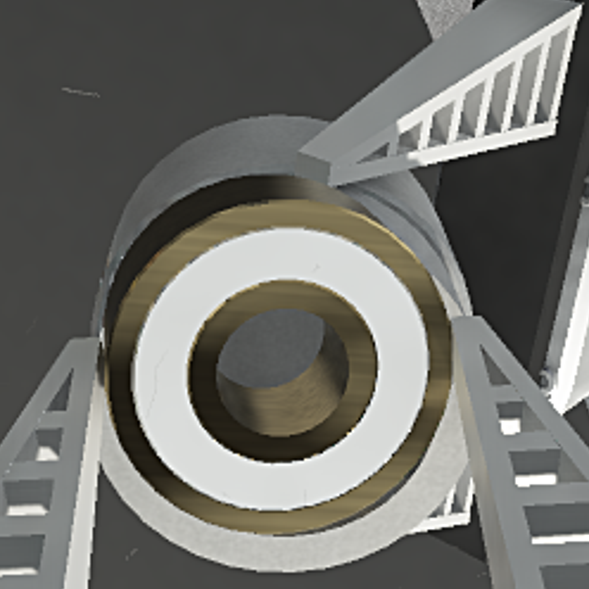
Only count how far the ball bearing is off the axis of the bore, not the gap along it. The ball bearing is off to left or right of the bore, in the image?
Left
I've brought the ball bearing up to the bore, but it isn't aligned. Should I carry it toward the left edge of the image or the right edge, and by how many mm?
The right edge, 2 mm
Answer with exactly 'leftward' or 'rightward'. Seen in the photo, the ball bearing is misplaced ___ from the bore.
leftward
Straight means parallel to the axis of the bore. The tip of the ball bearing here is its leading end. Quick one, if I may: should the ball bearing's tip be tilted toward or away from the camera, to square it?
Toward
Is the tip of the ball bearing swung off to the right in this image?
No.
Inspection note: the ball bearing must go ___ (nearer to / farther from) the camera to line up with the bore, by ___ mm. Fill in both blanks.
Farther from, 12 mm
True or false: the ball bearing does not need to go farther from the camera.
False
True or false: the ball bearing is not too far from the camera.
True
